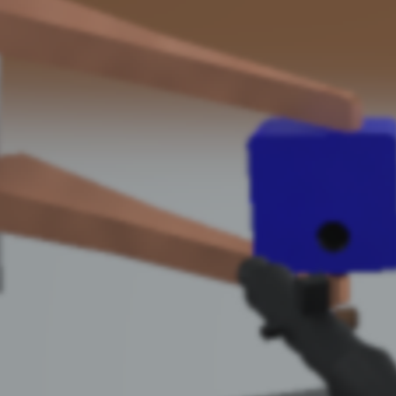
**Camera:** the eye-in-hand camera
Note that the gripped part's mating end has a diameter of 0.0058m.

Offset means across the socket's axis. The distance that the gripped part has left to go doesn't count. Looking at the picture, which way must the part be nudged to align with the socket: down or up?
Down

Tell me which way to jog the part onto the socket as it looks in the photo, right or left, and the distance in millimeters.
Right, 9.5 millimeters

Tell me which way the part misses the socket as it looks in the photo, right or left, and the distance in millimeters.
Left, 9.5 millimeters

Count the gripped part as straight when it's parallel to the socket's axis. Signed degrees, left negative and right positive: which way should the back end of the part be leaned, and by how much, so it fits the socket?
-26°

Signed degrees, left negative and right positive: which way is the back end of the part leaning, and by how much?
+26°

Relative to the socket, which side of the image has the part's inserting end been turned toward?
Left

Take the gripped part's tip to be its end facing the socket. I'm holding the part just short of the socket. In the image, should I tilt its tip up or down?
Down

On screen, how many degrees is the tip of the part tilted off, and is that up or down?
14°, up
